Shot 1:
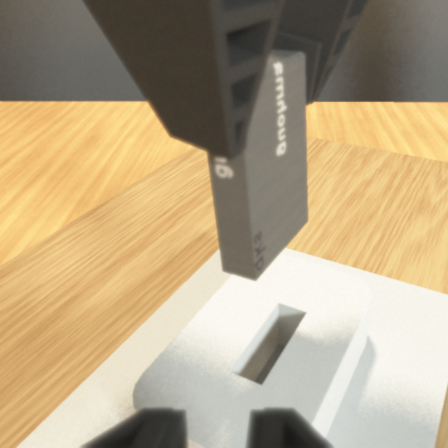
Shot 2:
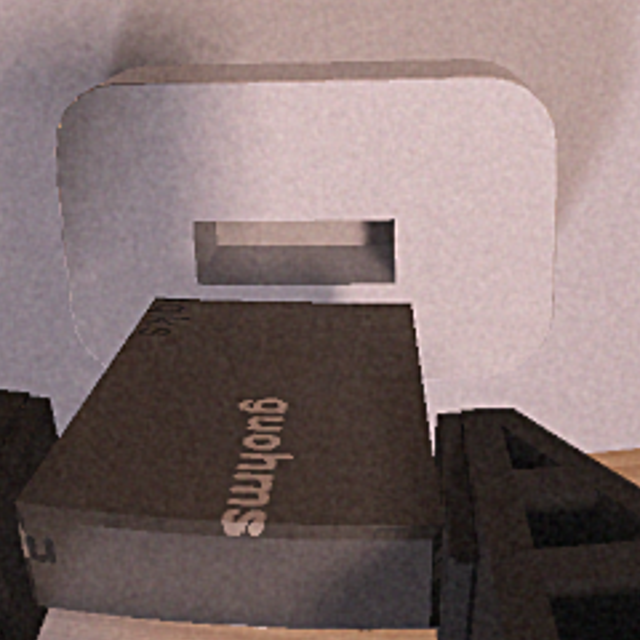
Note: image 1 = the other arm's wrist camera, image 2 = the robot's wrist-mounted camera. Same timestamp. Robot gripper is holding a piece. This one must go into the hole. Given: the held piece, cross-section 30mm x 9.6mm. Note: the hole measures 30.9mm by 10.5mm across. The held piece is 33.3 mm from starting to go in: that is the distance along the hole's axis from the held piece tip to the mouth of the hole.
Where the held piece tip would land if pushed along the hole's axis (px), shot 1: (270, 335)
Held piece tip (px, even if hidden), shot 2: (283, 337)
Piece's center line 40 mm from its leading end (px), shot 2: (239, 518)
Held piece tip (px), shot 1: (268, 246)
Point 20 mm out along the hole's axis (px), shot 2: (281, 302)
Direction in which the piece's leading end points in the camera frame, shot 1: [0.03, 0.88, 0.48]
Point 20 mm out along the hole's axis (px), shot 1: (269, 289)
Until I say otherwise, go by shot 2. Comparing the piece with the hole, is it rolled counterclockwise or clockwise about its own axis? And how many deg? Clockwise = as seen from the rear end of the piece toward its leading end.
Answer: Clockwise, 1°
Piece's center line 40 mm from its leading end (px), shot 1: (258, 101)
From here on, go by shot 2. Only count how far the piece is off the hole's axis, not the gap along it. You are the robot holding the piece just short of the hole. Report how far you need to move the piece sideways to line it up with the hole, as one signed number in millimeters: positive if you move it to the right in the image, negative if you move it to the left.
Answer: -1.2 mm
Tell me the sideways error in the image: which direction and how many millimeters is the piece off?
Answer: Right, 1.2 mm
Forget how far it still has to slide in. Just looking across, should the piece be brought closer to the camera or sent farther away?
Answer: farther away
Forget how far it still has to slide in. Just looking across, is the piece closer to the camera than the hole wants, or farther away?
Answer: closer
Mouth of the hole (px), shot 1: (270, 339)
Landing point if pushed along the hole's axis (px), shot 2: (303, 247)
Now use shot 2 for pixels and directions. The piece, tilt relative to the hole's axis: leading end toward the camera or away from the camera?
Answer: Away
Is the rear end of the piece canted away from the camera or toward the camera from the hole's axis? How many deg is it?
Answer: Toward, 3°
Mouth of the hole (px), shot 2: (294, 253)
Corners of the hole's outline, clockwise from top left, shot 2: (192, 220), (394, 219), (395, 283), (197, 284)
